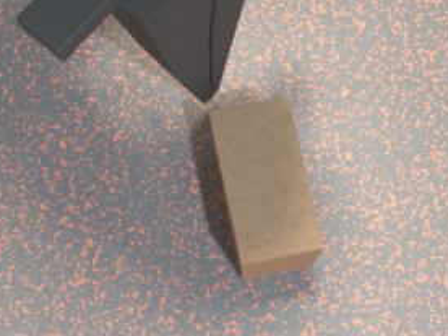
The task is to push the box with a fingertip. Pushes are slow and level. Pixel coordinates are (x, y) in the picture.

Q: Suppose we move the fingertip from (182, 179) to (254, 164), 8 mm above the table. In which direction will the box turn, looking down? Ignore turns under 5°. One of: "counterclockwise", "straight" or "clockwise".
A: clockwise
